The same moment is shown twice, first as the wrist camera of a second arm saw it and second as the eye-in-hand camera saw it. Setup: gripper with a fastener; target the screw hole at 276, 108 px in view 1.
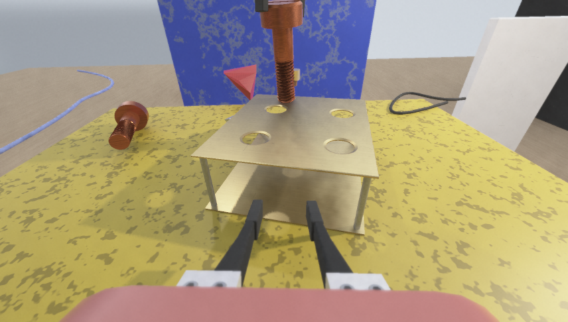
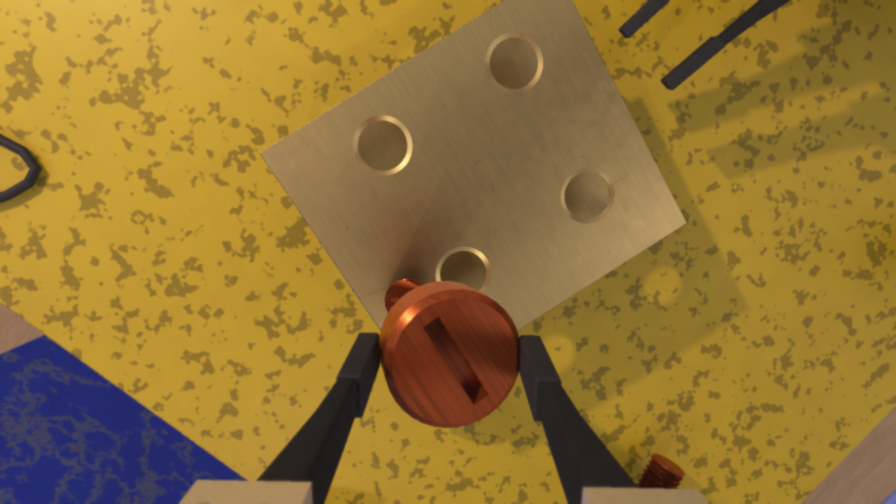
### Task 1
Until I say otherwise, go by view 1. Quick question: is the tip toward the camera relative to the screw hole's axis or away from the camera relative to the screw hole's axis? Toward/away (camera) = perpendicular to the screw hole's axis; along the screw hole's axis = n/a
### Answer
away
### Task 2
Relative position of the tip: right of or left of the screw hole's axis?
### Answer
right
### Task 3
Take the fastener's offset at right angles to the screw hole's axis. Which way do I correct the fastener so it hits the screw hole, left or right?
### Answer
left
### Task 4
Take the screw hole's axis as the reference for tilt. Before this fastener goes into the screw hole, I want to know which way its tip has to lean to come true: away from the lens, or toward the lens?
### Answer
Toward the lens
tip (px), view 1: (286, 99)
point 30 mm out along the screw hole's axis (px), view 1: (275, 78)
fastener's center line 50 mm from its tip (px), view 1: (283, 51)
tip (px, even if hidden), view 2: (406, 299)
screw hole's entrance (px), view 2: (463, 274)
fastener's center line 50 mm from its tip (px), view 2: (427, 325)
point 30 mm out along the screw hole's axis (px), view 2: (474, 289)
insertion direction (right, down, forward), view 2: [-0.11, -0.15, 0.98]
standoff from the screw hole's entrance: 1.4 mm
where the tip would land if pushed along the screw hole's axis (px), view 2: (406, 299)
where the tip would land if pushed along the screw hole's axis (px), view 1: (286, 100)
